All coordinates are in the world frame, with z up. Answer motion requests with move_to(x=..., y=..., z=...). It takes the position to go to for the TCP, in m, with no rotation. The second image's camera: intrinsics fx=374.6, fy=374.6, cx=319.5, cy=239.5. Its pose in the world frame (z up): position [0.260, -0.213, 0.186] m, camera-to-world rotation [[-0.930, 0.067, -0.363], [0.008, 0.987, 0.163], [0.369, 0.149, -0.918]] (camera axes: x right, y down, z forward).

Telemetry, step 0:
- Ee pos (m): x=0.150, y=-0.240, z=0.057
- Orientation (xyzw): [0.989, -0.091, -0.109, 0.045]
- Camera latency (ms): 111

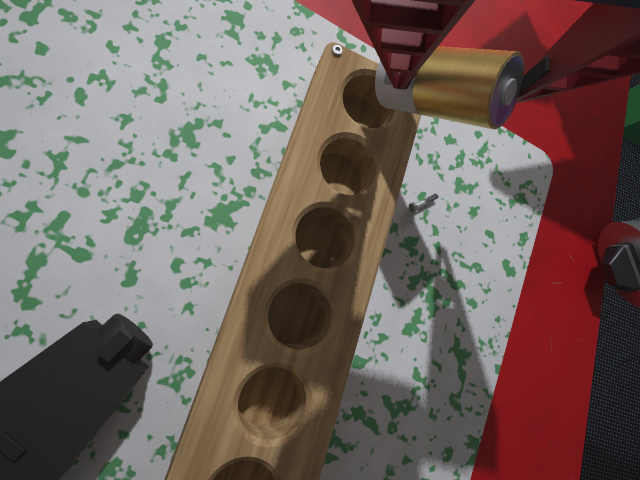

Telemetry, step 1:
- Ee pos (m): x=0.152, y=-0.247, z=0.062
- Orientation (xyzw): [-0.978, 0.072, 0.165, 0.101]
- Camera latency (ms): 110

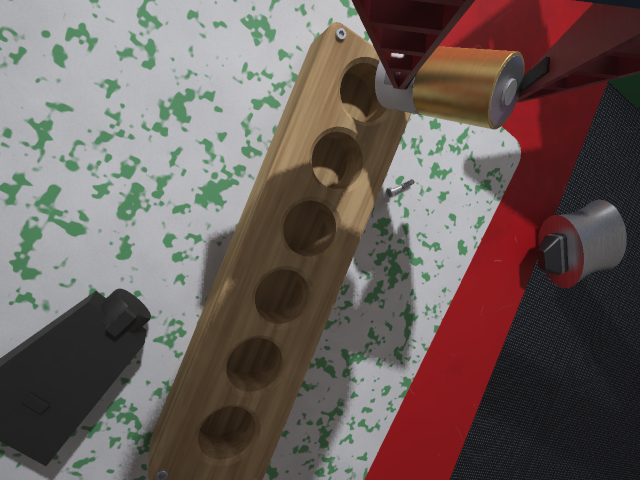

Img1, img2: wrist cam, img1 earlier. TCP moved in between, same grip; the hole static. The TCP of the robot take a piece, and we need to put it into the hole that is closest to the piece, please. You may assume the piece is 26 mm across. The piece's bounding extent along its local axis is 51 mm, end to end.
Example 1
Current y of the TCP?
-0.247 m
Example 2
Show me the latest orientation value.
[-0.978, 0.072, 0.165, 0.101]
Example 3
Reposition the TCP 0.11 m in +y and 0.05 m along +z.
move_to(x=0.152, y=-0.137, z=0.112)
